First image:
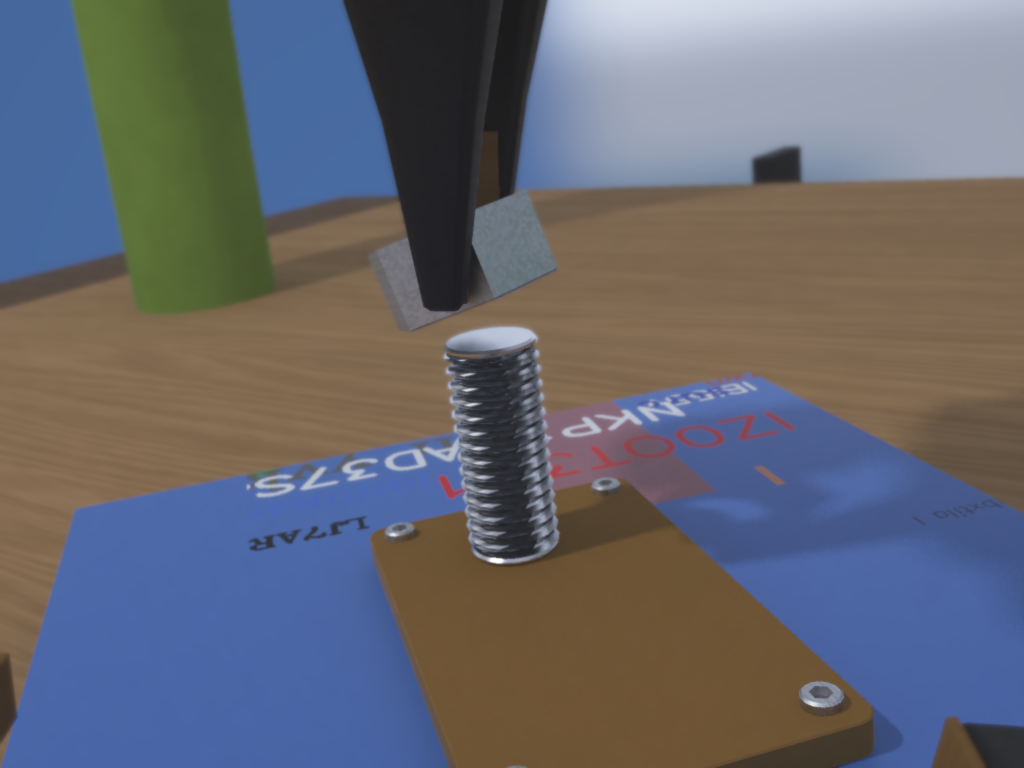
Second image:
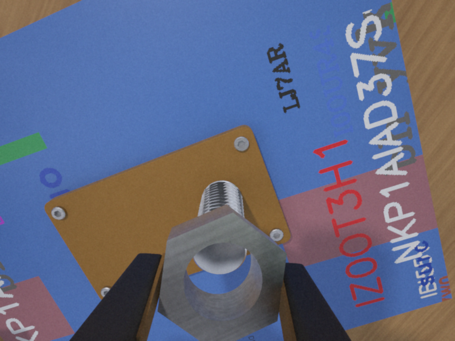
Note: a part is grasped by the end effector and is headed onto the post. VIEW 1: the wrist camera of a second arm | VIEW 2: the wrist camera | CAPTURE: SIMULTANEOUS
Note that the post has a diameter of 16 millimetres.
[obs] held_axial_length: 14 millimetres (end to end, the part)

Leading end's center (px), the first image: (476, 301)
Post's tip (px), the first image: (489, 338)
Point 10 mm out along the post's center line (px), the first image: (482, 279)
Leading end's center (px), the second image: (218, 261)
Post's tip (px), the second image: (219, 252)
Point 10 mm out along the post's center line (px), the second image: (217, 274)
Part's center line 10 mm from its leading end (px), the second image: (222, 275)
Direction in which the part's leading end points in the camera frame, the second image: [-0.11, -0.02, 0.99]
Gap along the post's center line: 6.5 mm
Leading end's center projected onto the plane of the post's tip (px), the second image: (219, 247)
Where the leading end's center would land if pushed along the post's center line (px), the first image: (481, 339)
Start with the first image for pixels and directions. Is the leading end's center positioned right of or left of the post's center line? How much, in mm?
Left, 1.3 mm
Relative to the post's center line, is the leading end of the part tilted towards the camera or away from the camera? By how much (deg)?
Towards, 9 deg
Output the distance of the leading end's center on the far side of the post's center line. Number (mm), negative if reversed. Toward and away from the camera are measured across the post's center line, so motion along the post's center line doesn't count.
0.3
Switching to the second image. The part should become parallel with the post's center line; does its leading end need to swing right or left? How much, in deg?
Right, 5 deg
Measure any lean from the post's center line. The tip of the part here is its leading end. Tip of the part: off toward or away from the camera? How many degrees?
Away, 17°
